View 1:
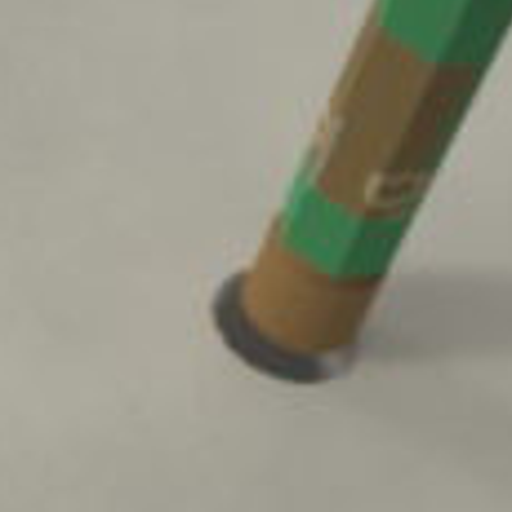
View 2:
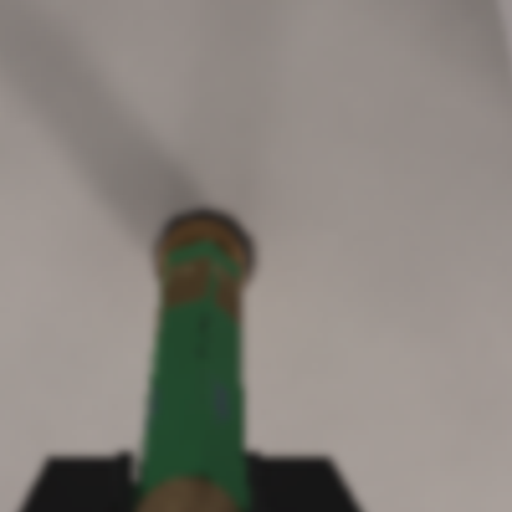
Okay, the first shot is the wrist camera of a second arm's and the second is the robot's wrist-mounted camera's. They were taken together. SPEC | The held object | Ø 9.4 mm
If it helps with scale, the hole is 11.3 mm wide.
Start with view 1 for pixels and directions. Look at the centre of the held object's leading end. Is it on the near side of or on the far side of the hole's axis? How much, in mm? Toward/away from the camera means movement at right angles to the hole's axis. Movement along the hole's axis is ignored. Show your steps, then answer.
View 1: leading end at (296, 318), hole at (290, 323)
View 2: leading end at (201, 256), hole at (205, 257)
Let g be the gap along the axis, d the offset away from view 1's camera, and s the offset to the right in view 1
s ≈ 0.3 mm
In view 1 it looks 0.6 mm out along the axis: 0.73 g + 0.68 d = 0.6
In view 2 it looks -0.5 mm across the axis (right is positive): -1.0 d + 0.01 s = -0.5
Solving: g = 0.4 mm, d = 0.5 mm
Answer: 0.5 mm to the far side

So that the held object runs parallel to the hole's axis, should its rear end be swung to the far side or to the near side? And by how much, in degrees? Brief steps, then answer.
Leading end at (296, 318)
20 mm back along its center line: (388, 124)
If it were straight, that would be at (374, 124)
The difference has a component of 6.3 px to the far side
At about 8.49 px/mm, that's 6.3 / 8.49 = 0.7 mm
Its rear end leans asin(0.7 / 20) = 2° that way, so its leading end points to the near side
Answer: 2° to the near side
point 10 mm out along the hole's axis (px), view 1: (327, 232)
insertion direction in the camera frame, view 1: [-0.26, 0.66, 0.70]
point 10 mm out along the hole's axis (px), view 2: (208, 287)
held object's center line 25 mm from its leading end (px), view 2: (197, 327)
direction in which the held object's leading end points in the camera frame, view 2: [0.04, -0.40, 0.92]
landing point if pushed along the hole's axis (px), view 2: (201, 255)
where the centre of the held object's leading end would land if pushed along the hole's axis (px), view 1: (295, 321)
